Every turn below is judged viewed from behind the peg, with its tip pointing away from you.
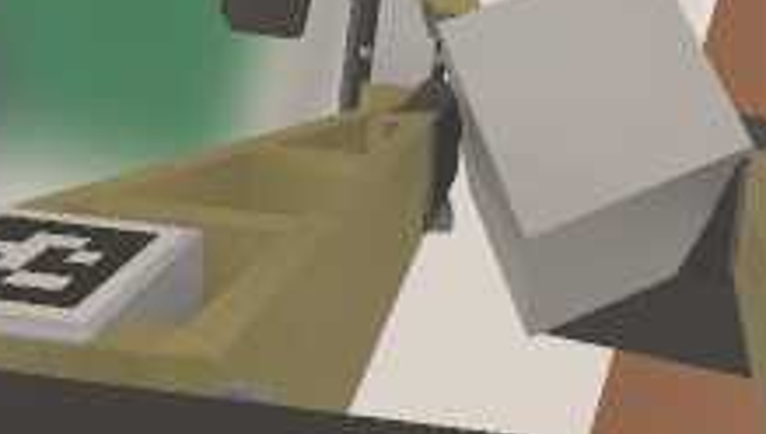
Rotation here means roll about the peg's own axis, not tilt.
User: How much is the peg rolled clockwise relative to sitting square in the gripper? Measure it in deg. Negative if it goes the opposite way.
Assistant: -30
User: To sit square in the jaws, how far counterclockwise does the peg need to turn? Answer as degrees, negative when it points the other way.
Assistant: -30
